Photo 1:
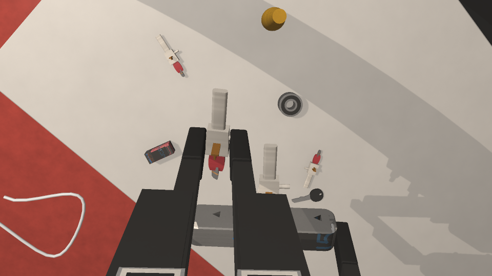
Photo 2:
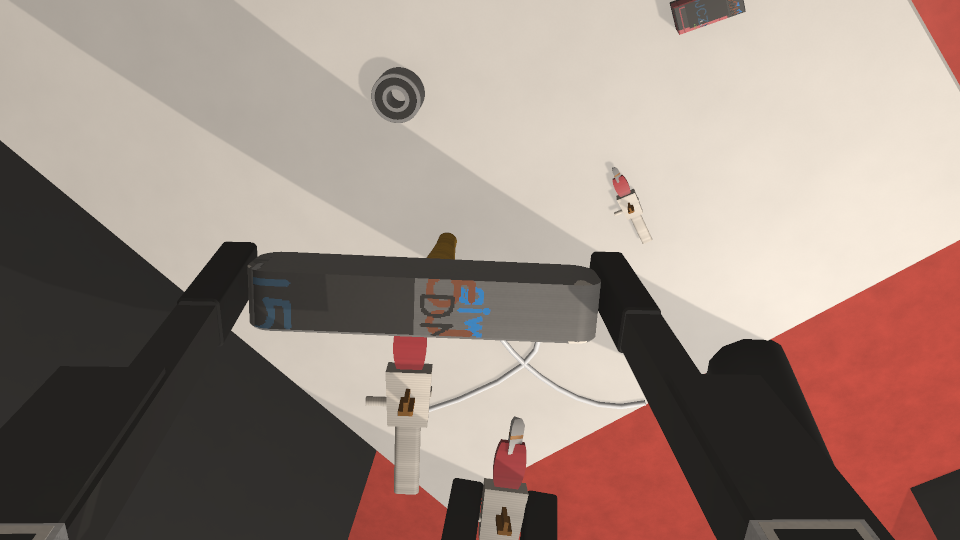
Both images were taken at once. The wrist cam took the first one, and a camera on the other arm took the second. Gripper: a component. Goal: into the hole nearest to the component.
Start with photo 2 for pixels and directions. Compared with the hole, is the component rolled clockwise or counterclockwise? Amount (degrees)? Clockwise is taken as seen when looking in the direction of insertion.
Can't tell exactly from this view: somewhere between 13° clockwise and 18° counterclockwise. A closer look or another angle would help.

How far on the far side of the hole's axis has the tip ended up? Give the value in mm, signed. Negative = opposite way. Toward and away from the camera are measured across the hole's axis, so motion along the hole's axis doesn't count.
0.7

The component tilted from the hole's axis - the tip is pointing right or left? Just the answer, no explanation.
Right

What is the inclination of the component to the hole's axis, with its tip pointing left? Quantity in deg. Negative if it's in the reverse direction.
-5

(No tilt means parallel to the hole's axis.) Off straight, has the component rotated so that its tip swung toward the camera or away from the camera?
Away from the camera

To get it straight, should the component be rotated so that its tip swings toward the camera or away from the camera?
Toward the camera
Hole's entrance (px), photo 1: (217, 213)
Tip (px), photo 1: (215, 178)
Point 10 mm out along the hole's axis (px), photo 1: (216, 202)
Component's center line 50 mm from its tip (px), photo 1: (219, 107)
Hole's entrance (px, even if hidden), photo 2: (525, 326)
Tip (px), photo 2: (517, 418)
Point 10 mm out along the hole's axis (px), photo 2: (522, 360)
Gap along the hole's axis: 28.2 mm
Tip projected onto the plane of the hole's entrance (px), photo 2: (523, 325)
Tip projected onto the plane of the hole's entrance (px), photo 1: (218, 213)
